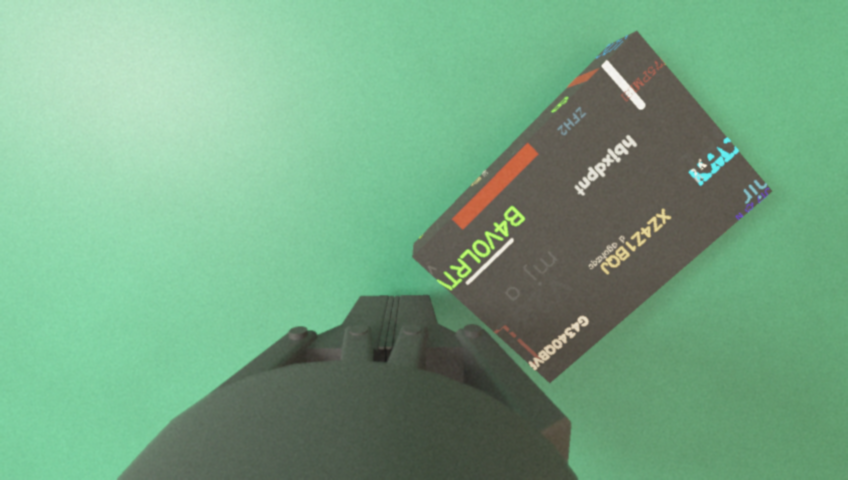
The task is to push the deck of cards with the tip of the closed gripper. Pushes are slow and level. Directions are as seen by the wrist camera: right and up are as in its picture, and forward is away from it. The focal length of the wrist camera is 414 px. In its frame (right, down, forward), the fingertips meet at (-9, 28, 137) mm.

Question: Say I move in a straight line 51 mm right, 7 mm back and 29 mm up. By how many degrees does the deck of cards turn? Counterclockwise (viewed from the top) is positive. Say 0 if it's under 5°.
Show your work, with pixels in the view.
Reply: The push goes from (395, 324) to (555, 237).
In the view, it goes mostly right.
The center of mass is at (578, 219).
The push's line passes through the center of mass.
Pushing right, through the center of mass, slides it with almost no turn.
Answer: 0
